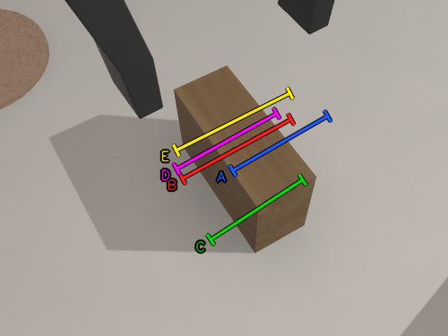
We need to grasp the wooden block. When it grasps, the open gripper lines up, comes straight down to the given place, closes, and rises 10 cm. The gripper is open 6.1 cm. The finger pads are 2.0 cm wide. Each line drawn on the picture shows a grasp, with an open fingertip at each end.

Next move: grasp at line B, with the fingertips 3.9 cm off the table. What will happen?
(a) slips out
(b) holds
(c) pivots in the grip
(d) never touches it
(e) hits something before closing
b
